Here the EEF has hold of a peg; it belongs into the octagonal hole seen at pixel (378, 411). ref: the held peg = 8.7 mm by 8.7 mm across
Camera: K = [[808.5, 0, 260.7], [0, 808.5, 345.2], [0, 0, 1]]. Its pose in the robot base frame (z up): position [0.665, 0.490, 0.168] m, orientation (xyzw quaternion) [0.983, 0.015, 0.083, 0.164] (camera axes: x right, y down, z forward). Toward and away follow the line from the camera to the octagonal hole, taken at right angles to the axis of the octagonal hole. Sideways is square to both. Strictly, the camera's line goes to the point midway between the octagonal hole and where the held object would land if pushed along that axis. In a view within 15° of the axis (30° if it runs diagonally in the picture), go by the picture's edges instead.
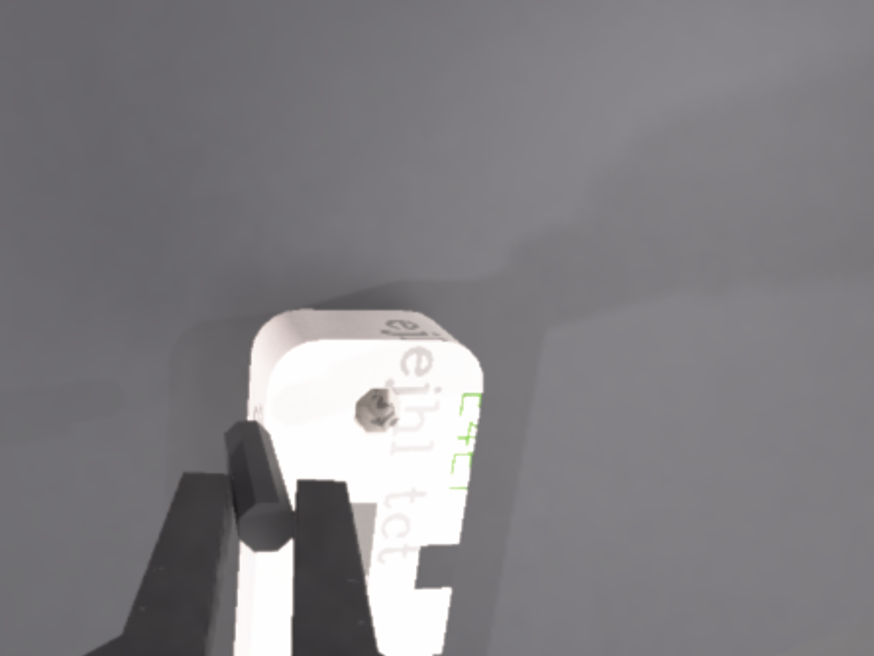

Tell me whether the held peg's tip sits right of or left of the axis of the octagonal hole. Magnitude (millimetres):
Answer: 26 mm left
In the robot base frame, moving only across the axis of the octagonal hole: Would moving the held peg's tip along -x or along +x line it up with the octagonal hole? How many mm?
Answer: 29 mm +x
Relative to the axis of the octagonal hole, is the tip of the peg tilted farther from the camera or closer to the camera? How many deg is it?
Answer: 1 deg farther
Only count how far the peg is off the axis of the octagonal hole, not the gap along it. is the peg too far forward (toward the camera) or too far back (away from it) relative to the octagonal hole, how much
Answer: too far forward, 13 mm
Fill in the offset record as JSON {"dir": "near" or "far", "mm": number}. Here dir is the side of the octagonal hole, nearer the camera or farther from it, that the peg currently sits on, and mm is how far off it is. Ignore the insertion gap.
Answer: {"dir": "near", "mm": 13}
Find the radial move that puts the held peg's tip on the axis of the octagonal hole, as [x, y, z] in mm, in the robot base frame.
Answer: [28.6, 1.6, 0.0]
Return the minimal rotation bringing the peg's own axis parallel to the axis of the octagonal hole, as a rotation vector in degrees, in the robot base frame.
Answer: [0, 2, 0]
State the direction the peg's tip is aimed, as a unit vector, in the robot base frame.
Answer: [0.04, 0.00, -1.00]
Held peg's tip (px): (246, 441)
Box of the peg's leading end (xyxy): [223, 420, 270, 462]
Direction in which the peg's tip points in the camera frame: [-0.12, -0.32, 0.94]
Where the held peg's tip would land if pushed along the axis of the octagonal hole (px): (240, 420)
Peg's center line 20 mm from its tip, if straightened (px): (264, 494)
